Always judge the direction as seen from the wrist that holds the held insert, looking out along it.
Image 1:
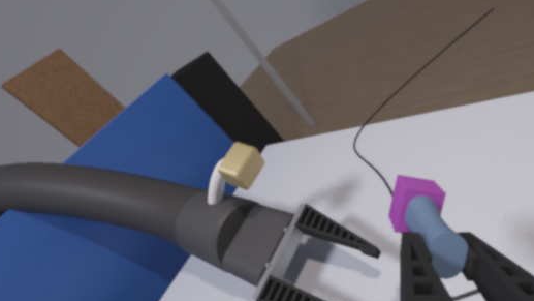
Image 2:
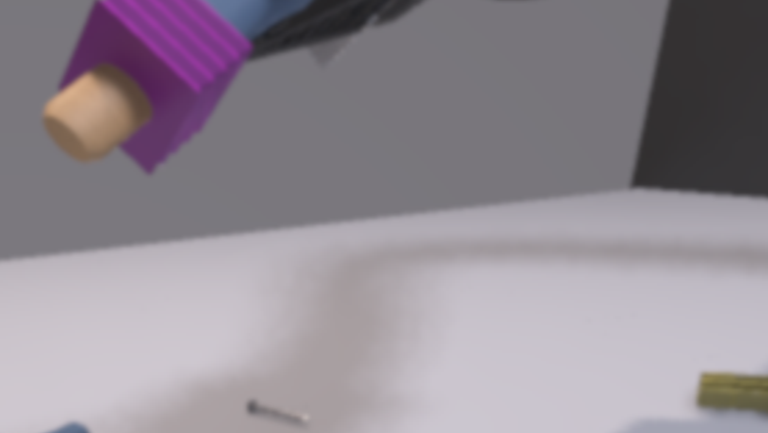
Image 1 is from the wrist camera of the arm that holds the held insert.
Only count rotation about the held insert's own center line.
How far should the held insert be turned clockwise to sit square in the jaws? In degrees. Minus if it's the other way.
-9
